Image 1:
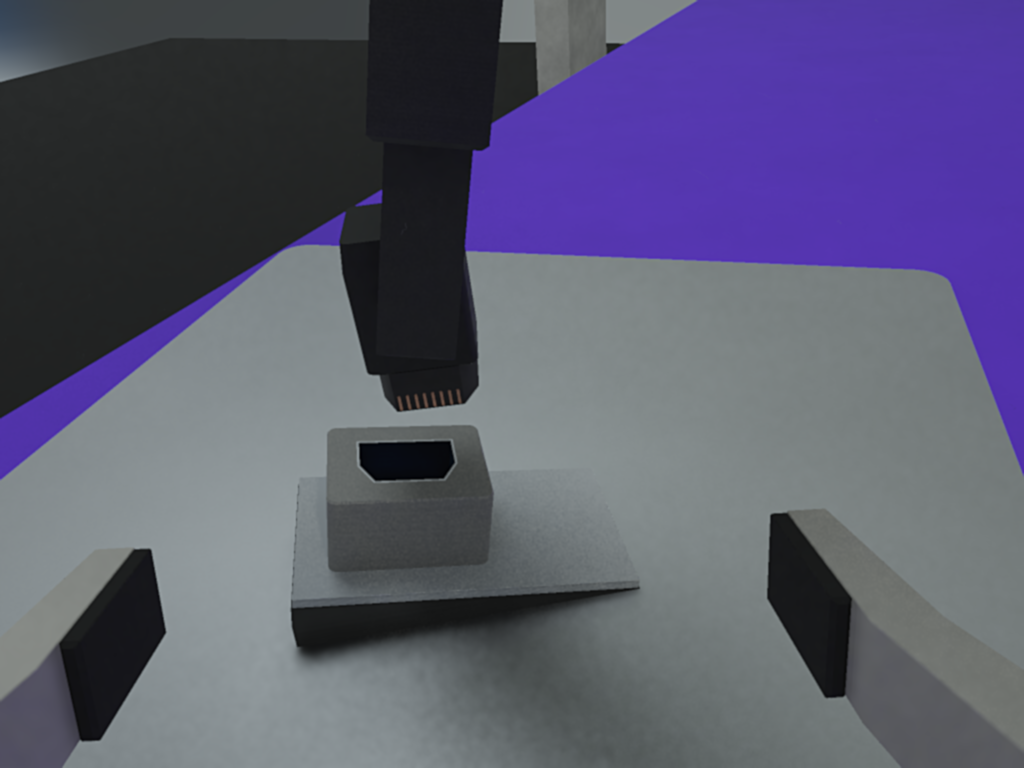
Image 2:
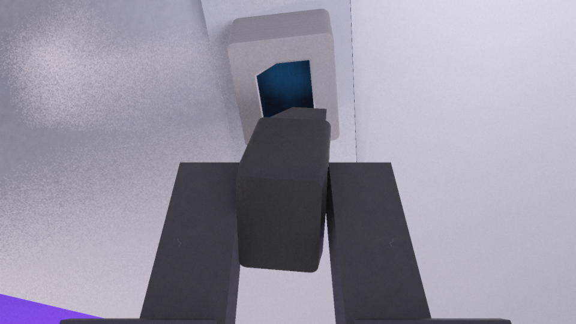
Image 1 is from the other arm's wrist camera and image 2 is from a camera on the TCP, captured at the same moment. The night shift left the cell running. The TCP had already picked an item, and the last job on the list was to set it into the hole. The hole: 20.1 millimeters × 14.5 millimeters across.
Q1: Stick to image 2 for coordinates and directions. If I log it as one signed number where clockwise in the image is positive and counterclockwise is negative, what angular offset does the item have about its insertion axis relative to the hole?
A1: 7°

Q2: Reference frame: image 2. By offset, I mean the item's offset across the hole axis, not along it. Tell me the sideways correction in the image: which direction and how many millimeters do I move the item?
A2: Left, 2.8 mm

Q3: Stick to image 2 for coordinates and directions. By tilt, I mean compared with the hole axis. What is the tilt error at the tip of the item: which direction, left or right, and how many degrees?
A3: Right, 6°

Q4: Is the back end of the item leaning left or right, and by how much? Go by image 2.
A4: Left, 6°

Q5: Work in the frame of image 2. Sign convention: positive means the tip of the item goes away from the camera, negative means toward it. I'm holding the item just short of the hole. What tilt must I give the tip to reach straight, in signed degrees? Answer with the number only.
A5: -11

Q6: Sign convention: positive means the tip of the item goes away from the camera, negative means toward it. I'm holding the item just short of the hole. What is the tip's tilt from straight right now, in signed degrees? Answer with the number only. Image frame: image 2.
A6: 11

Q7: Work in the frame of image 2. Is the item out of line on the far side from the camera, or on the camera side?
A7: On the far side from the camera, 4.6 mm.

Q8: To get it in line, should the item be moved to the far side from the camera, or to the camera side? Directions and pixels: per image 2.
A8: To the camera side, 4.6 mm.

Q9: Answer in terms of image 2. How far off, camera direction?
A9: 4.6 mm too far from the camera.
